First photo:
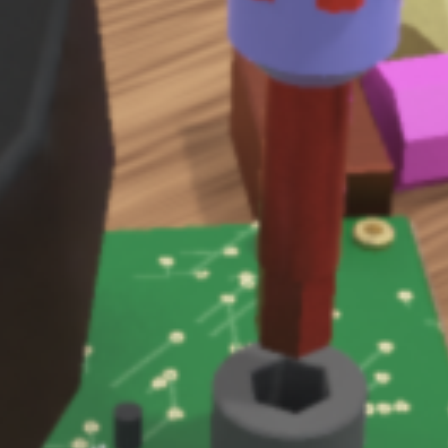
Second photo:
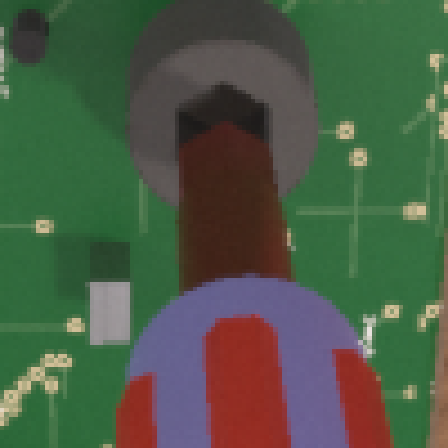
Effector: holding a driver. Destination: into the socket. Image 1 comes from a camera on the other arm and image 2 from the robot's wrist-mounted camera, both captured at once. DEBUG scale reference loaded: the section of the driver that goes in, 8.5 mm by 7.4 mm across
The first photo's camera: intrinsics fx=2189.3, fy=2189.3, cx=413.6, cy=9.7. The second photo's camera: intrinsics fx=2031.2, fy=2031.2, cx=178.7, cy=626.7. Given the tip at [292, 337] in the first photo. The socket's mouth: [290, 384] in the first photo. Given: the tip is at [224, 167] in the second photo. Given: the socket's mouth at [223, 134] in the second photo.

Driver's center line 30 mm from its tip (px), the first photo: [309, 85]
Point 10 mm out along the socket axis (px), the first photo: [294, 307]
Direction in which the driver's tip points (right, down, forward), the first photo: [-0.08, 0.88, 0.47]
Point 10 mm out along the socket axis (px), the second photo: [226, 187]
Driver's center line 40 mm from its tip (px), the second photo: [250, 417]
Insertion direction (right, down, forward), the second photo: [-0.01, -0.62, 0.78]
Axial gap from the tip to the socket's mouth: 6.2 mm
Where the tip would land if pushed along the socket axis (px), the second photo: [222, 135]
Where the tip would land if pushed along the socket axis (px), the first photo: [290, 384]

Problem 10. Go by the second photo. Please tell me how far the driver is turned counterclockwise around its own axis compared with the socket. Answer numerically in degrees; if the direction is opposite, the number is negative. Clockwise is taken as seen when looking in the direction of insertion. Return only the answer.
0

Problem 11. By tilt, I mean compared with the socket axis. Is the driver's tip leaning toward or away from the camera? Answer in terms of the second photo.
It's leaning away from the camera.

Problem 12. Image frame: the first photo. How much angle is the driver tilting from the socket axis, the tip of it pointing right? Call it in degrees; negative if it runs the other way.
-1

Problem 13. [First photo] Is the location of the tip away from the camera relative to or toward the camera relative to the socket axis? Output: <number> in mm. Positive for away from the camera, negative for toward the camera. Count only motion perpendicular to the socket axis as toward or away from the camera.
-0.1

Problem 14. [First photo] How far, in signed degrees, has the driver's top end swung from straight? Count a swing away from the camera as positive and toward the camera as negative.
+2°

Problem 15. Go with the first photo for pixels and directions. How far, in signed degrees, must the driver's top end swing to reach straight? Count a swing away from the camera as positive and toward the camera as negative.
-2°
